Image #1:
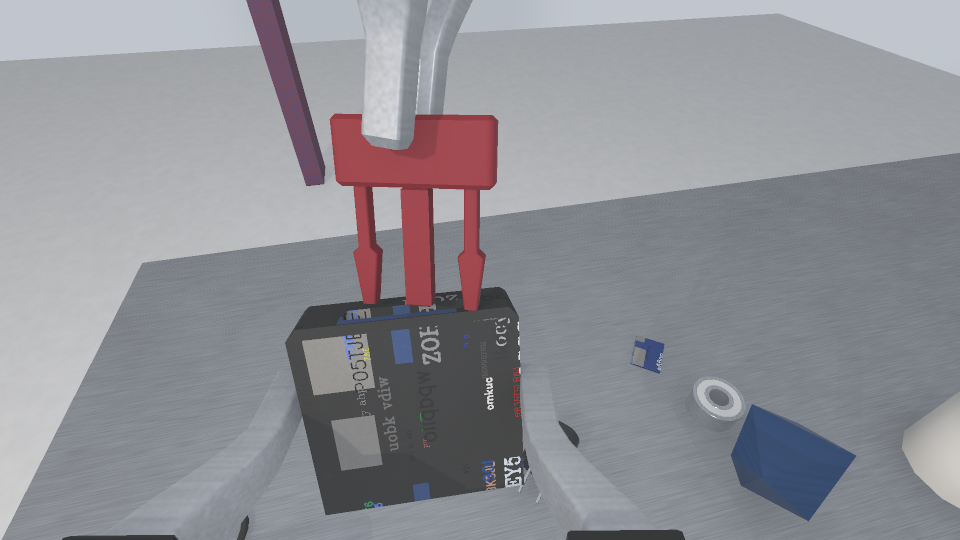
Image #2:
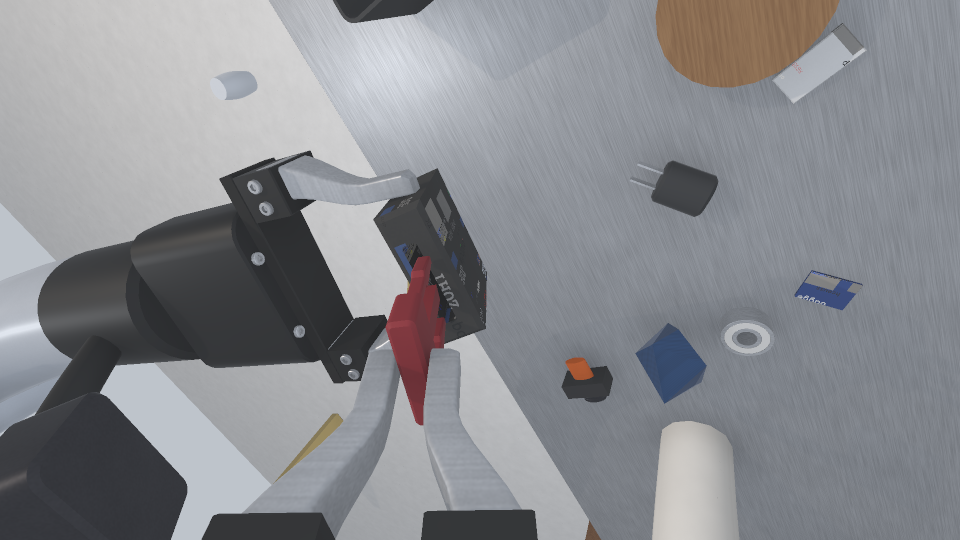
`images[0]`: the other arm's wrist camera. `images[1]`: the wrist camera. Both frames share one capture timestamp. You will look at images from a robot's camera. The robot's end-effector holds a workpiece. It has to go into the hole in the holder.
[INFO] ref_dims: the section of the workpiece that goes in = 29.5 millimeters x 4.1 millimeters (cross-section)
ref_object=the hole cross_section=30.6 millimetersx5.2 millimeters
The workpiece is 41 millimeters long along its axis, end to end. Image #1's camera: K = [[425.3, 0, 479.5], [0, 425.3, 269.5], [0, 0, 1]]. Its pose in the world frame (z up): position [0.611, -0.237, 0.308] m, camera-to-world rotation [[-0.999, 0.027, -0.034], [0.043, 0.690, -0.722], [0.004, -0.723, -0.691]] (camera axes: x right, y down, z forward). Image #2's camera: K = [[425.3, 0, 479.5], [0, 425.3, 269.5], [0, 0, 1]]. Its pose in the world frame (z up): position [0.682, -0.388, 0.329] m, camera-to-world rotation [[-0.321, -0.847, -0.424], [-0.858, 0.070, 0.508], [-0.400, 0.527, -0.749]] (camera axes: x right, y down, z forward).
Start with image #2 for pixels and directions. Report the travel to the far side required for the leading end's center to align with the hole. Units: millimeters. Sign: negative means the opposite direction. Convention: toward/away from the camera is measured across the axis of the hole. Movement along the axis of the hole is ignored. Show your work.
Image #2: leading end at (432, 292), hole at (430, 284)
Image #1: leading end at (421, 303), hole at (411, 308)
Let g be the gap along the axis, d the offset away from image #2's camera, and s the offset to the right in image #2
s ≈ 1.4 mm
In image #2 it looks 2.2 mm out along the axis: 0.46 g + 0.89 d - 0.01 s = 2.2
In image #1 it looks 0.8 mm out along the axis: 0.92 g - 0.28 d + 0.28 s = 0.8
Solving: g = 1.0 mm, d = 2.0 mm
So: -2.0
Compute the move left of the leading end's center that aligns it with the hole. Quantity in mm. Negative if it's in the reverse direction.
1.4
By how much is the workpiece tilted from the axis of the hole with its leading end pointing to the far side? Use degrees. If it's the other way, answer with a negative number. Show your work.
Leading end at (432, 292)
30 mm back along its center line: (420, 350)
If it were straight, that would be at (418, 344)
The difference has a component of 5.5 px to the far side
At about 3.13 px/mm, that's 5.5 / 3.13 = 1.8 mm
Its back end leans asin(1.8 / 30) = 3° that way, so its leading end points to the near side
So: -3
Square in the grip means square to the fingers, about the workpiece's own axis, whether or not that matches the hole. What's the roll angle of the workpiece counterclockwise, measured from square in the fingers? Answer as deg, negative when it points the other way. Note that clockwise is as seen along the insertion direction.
7
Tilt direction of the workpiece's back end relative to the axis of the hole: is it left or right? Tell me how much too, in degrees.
right, 2°
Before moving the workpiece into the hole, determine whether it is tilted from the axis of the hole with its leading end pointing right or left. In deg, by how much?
left, 2°
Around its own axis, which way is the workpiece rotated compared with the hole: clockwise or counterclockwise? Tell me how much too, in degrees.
clockwise, 15°
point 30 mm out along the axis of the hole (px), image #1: (395, 176)
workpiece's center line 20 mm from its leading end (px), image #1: (417, 218)
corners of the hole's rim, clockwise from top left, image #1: (345, 311), (475, 297), (478, 305), (341, 320)
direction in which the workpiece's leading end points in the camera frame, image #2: [0.00, -0.47, 0.88]
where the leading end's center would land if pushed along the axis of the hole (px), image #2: (432, 290)
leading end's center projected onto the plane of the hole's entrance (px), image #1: (421, 307)
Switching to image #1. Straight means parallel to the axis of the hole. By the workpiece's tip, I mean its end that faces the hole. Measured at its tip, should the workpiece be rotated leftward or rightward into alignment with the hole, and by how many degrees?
Rightward, 4°
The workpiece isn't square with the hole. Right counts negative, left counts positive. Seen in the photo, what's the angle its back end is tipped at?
-4°
